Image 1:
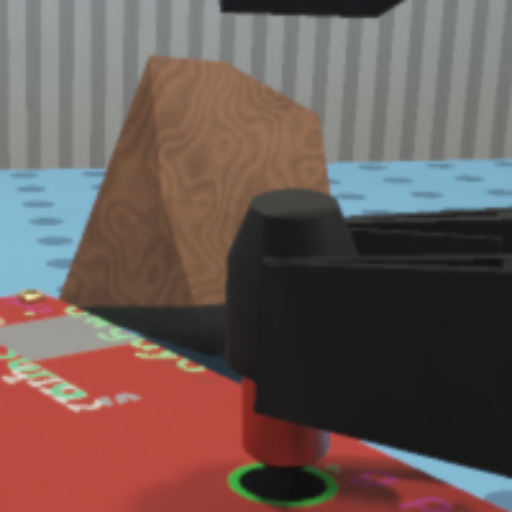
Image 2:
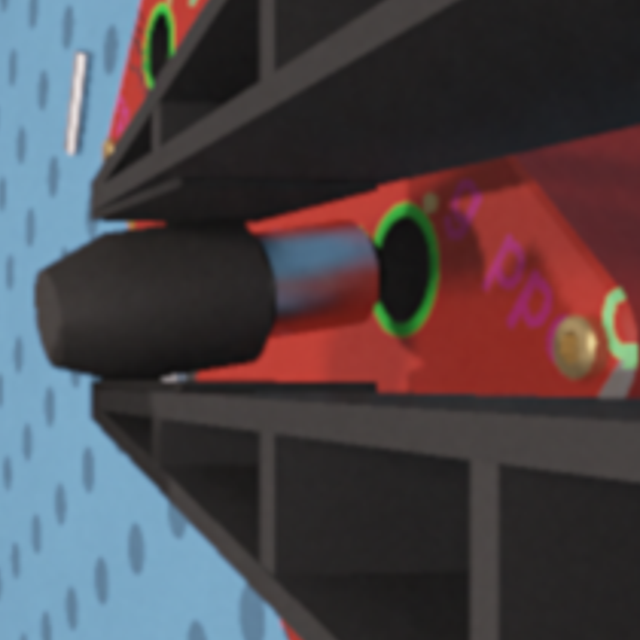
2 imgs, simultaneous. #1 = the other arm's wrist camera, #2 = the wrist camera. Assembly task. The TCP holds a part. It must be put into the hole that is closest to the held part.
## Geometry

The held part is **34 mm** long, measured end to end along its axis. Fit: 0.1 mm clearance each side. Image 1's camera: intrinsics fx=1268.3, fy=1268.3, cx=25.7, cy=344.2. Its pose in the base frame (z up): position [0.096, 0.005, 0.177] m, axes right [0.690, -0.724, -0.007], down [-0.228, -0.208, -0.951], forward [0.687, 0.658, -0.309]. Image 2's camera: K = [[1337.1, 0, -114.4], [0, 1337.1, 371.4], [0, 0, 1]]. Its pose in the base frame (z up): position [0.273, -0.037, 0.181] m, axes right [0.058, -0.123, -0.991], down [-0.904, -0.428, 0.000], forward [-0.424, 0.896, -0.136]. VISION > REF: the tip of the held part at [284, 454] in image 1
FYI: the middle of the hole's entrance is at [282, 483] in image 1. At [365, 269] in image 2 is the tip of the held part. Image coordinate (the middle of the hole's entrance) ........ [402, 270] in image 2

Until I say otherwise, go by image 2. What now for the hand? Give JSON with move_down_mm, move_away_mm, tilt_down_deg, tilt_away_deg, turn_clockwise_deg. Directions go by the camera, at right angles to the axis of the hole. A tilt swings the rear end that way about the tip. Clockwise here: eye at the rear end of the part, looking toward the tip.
{"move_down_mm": 0.0, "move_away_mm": 0.0, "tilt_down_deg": -9, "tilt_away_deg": 1, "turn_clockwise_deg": 0}
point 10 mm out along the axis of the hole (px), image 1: [287, 411]
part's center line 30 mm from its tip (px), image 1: [293, 236]
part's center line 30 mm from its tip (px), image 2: [87, 312]
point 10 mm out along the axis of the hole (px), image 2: [311, 269]
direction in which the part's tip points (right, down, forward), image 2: [0.98, -0.15, 0.13]
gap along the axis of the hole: 4.1 mm
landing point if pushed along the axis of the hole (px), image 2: [402, 270]
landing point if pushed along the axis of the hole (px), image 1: [283, 483]
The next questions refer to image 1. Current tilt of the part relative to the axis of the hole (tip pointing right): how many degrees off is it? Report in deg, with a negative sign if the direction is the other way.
1.1
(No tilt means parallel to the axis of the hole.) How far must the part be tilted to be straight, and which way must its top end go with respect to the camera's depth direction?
8.8 degrees, top end away from the camera
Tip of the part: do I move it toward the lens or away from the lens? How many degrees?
Toward the lens, 8.8°
